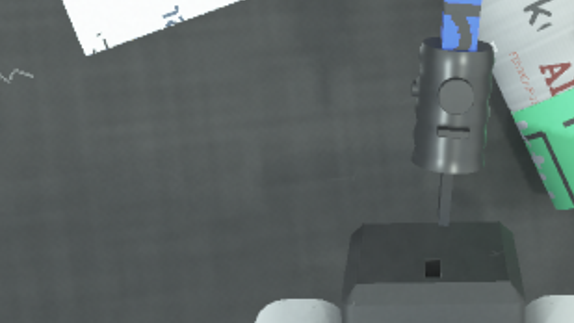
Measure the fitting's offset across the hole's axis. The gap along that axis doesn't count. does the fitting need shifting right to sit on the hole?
no

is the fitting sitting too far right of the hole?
yes

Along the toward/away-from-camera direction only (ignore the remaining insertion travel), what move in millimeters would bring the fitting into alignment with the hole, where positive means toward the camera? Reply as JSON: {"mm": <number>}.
{"mm": -1.5}

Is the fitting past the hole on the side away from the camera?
No

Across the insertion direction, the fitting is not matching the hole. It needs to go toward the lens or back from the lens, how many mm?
Back from the lens, 1.5 mm.

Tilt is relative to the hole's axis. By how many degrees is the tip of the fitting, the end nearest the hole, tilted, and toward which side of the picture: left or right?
5° to the left

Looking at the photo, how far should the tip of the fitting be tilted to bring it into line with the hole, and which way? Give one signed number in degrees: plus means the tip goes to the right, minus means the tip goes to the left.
5°

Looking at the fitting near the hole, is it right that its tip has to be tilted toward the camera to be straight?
No

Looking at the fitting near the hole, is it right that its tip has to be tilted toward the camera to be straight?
No

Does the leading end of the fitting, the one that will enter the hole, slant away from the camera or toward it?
toward
